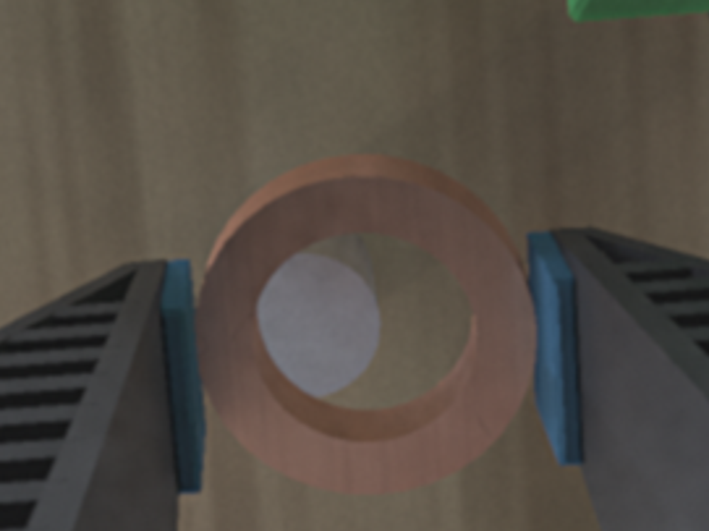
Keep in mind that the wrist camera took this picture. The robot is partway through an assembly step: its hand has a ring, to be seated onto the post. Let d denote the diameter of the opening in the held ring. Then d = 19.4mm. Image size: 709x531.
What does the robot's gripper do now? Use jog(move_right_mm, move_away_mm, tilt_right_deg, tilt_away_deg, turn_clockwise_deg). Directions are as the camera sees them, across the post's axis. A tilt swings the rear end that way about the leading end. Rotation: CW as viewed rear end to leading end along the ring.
jog(-6.0, 9.9, 3, -2, 0)
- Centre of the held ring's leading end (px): (365, 310)
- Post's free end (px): (304, 326)
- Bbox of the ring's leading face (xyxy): [202, 153, 529, 459]
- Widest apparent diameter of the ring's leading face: 328 px
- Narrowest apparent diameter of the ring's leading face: 305 px
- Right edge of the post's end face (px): (379, 321)
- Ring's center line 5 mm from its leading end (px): (364, 331)
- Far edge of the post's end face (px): (309, 397)
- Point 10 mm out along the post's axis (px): (305, 361)
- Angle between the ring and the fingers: 5 deg
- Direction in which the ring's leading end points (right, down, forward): [0.07, -0.26, 0.96]

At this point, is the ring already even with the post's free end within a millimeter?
No
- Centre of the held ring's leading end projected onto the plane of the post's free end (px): (355, 232)
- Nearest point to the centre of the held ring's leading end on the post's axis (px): (306, 417)
